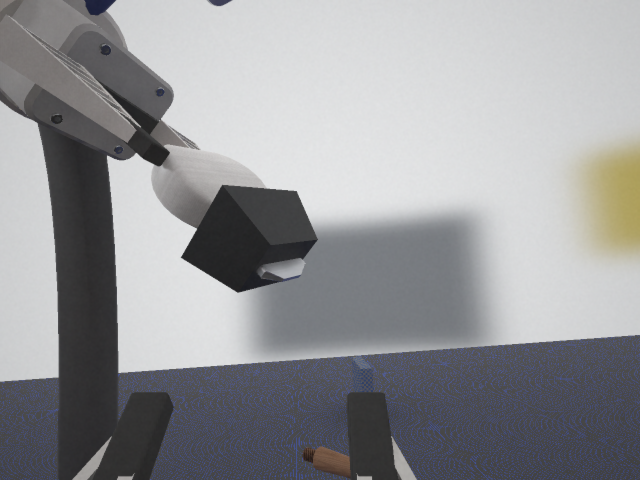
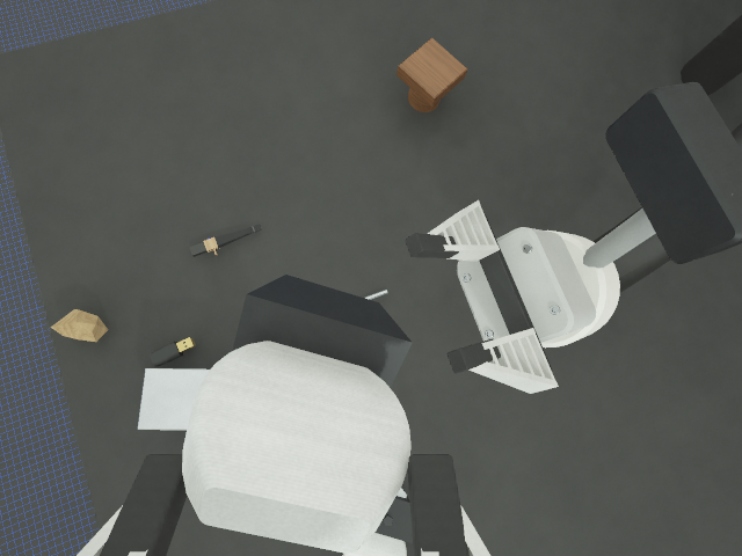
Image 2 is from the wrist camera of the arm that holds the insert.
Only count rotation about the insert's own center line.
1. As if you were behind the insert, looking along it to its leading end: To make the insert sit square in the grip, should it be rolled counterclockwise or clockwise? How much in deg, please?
Counterclockwise, 19°
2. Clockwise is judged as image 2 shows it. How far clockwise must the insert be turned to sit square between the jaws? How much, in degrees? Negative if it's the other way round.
-19
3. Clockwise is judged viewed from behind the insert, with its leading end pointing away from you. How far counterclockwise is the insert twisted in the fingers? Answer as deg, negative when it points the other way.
-19
